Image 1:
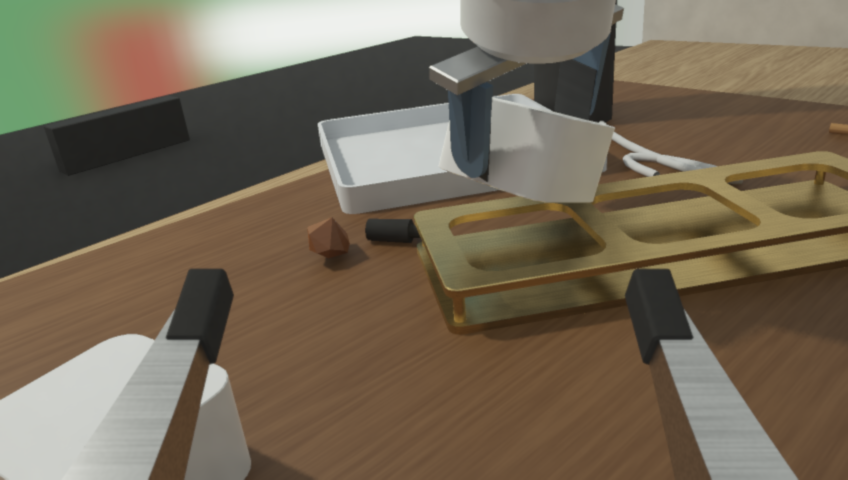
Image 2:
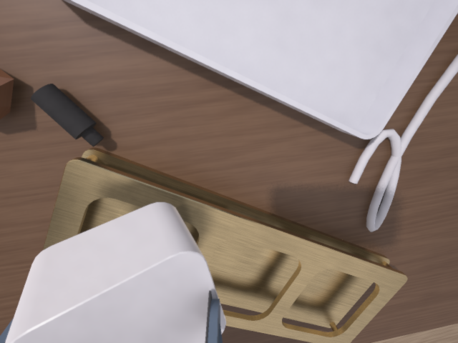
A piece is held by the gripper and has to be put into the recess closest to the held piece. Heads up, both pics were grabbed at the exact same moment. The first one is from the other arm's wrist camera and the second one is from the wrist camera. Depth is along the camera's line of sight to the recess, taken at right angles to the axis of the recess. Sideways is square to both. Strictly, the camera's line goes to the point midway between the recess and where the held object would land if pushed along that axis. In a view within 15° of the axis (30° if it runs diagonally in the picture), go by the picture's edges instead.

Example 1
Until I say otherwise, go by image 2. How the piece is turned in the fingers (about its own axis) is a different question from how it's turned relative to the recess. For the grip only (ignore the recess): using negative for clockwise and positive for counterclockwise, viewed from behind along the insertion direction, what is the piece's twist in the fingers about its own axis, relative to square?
10°
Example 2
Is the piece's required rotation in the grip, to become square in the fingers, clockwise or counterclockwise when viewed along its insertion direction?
Clockwise
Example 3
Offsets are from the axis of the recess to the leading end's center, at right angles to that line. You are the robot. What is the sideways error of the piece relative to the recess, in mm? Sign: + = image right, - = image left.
+1 mm
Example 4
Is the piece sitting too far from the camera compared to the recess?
No
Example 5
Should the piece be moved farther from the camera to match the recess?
Yes
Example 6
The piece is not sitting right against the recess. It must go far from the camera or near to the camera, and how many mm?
Far from the camera, by 10 mm.
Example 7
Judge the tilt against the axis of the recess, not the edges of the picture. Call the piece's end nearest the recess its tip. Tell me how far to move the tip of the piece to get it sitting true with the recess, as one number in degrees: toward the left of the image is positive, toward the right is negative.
-20°
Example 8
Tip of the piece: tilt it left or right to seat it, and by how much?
Right by 20°
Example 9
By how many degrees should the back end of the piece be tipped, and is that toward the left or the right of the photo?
20°, toward the left.
